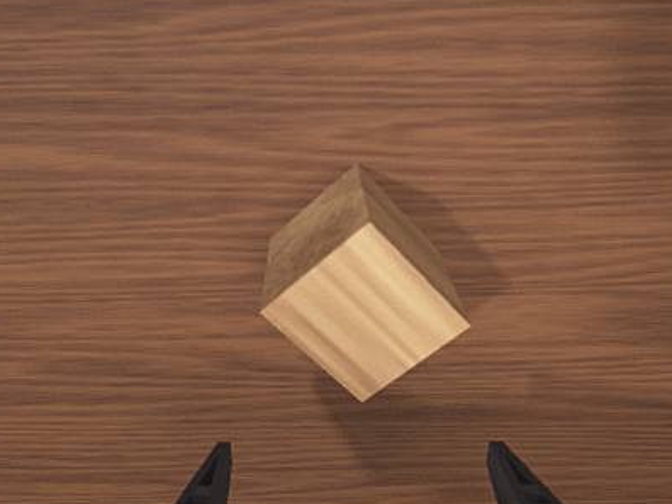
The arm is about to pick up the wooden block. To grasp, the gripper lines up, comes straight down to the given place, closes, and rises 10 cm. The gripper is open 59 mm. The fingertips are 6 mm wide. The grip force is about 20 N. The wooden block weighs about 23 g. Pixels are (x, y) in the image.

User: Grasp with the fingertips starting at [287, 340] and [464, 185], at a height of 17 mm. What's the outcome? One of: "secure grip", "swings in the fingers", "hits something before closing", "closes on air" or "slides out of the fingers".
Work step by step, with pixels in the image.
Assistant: Way in: clear.
The fingers overlap it by 20 mm from their tips.
Width at the pads: 30 mm
Once gripped, the pads press on it head-on.
Weight: about 23 g
Center of mass: [359, 277], 1 mm horizontally from the middle of where it's gripped
The pads can hold that.
Answer: secure grip
